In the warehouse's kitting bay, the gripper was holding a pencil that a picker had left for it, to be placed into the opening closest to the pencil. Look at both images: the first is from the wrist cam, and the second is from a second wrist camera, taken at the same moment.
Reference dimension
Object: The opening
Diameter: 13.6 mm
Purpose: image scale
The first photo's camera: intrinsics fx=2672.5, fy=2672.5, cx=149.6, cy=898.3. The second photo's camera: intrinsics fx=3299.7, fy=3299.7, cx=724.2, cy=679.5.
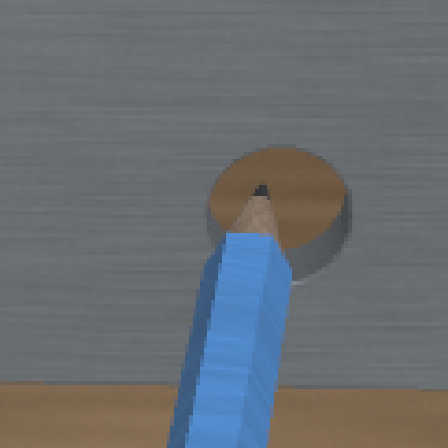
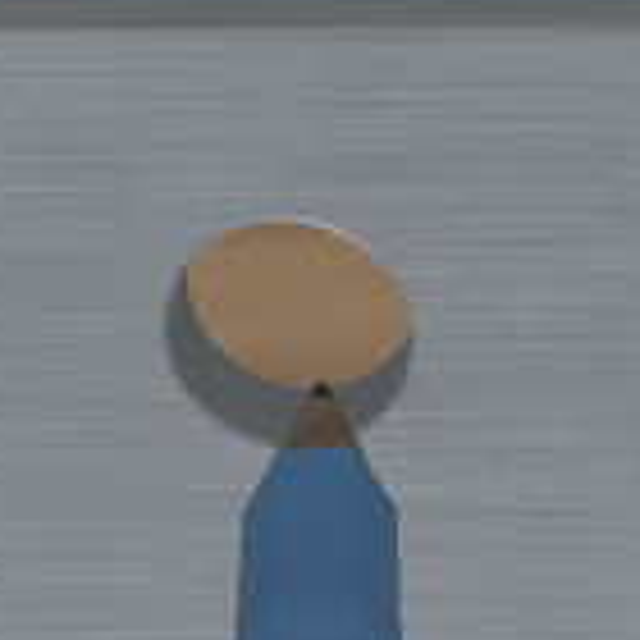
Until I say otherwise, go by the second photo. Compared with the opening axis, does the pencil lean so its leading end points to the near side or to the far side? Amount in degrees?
4° to the far side
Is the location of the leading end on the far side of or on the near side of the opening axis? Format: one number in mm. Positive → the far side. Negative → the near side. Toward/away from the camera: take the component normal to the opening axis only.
+2.4
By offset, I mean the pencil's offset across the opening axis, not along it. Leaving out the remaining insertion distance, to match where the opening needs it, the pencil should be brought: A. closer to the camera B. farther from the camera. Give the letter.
A
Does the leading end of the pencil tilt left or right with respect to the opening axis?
left
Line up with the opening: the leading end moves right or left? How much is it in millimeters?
2.5 mm left
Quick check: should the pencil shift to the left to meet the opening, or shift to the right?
It should shift to the left.
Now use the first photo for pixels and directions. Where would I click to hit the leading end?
(262, 187)
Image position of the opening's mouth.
(278, 218)
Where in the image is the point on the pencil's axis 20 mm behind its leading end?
(244, 288)
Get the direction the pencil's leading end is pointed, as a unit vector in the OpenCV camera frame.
[0.11, -0.64, 0.76]
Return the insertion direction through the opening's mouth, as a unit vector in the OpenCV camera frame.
[0.01, -0.61, 0.79]
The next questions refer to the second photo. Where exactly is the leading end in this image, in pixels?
(321, 387)
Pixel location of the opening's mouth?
(288, 336)
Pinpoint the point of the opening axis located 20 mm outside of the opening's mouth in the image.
(243, 499)
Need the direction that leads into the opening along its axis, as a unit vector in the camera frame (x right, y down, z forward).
[0.00, -0.50, 0.87]
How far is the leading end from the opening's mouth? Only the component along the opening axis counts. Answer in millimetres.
0.2 mm
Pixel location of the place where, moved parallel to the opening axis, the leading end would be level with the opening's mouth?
(321, 386)
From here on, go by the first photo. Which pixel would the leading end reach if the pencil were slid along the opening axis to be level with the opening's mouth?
(262, 187)
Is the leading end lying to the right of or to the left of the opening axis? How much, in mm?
1.3 mm left
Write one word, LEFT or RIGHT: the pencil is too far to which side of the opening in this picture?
LEFT
